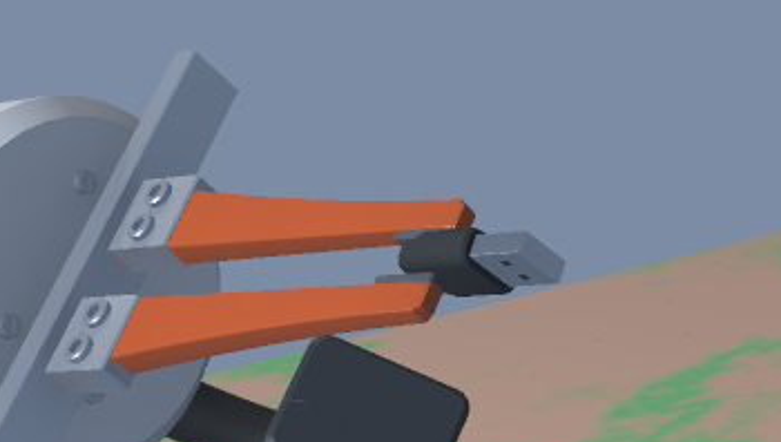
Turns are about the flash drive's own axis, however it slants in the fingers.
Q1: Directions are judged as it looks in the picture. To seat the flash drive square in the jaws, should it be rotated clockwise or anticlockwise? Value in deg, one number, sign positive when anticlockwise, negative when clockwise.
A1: -6
